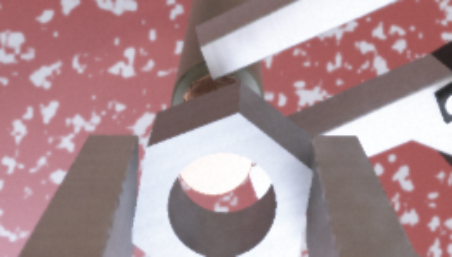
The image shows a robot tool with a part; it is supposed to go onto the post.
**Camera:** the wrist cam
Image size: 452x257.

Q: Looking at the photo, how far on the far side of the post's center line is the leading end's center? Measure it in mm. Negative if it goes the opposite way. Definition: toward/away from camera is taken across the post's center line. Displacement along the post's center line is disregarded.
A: -7.9
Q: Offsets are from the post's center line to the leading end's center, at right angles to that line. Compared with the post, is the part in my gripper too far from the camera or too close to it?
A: It's too close to the camera.
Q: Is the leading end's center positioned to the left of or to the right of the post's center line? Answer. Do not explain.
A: right
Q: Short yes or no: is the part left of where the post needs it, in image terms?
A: No
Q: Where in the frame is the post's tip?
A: (214, 157)
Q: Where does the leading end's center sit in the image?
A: (226, 164)
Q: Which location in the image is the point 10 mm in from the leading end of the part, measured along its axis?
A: (223, 194)
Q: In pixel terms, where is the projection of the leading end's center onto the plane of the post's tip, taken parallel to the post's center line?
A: (227, 117)
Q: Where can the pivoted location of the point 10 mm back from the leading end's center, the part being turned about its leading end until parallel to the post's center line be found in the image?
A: (225, 192)
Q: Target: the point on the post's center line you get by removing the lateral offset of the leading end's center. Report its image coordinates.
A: (211, 210)
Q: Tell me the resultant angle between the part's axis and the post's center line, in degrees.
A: 2.2°
